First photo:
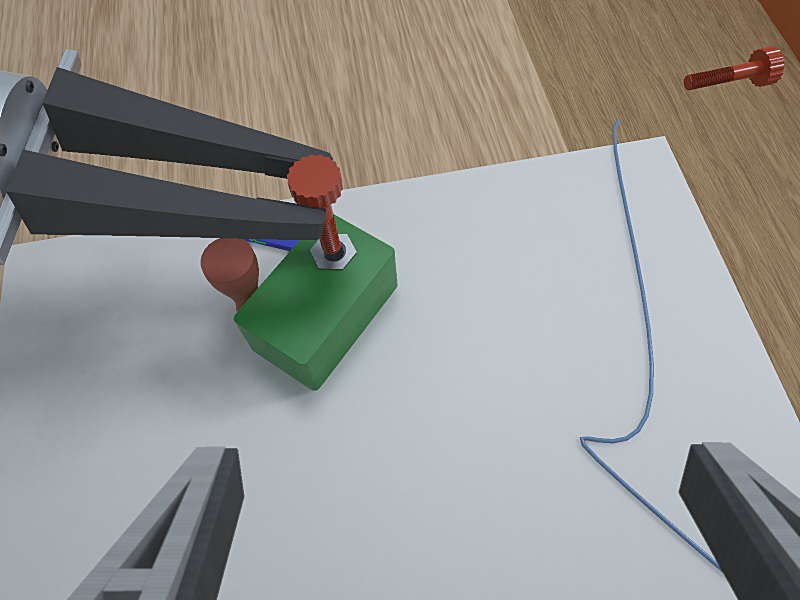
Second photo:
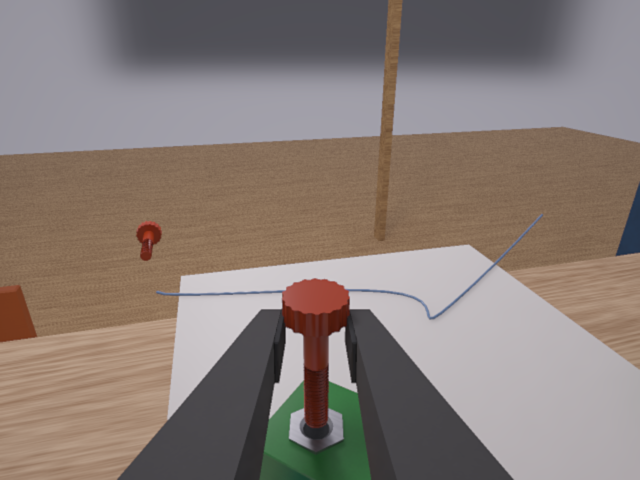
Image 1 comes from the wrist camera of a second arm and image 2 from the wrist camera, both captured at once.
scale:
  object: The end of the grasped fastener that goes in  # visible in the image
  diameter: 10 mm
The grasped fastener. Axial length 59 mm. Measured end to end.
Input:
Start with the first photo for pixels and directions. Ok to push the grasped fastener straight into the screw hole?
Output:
Yes. It's lined up and straight, so push it straight in.
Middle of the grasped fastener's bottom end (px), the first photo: (331, 246)
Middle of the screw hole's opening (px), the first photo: (333, 250)
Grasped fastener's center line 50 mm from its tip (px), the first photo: (316, 188)
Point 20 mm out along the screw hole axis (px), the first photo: (327, 230)
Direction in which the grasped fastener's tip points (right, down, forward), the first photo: [0.04, 0.46, 0.89]
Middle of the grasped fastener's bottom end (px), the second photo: (316, 419)
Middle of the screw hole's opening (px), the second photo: (316, 425)
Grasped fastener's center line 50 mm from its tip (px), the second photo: (315, 315)
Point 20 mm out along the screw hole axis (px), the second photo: (316, 388)
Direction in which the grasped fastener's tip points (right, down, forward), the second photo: [0.00, 0.91, 0.41]
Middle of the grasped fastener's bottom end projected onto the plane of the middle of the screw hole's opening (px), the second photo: (316, 426)
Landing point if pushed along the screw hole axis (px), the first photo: (332, 250)
